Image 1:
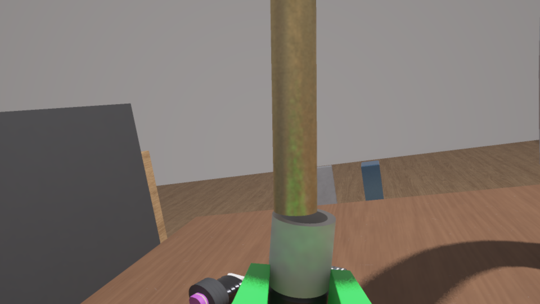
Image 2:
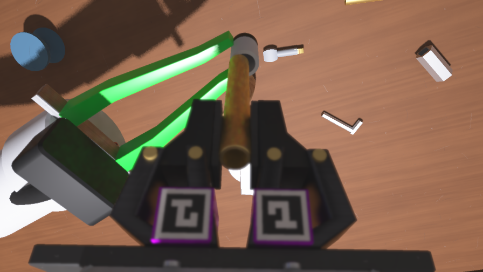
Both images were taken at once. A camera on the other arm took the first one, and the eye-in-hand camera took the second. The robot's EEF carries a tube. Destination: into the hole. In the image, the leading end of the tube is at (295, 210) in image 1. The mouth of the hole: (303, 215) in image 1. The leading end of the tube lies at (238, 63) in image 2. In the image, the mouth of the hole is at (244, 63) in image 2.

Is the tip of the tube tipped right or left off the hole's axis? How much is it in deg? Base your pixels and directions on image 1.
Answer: Right, 5 degrees
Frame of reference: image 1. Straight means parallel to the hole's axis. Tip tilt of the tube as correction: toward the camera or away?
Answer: As correction, the tip should be tilted 3° away from the camera.
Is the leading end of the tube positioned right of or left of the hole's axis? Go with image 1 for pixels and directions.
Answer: Left
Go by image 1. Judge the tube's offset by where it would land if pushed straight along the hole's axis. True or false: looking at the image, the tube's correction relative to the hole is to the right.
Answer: True
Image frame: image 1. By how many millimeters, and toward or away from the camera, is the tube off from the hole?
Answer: 2 mm toward the camera.
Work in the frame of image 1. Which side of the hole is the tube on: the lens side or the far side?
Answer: the lens side
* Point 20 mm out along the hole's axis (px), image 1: (310, 139)
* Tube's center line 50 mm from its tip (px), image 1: (293, 7)
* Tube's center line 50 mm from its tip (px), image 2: (237, 106)
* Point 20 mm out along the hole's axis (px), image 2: (244, 81)
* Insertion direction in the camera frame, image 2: [0.01, -0.64, 0.77]
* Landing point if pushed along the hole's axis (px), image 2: (239, 62)
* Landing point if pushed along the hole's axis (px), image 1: (294, 217)
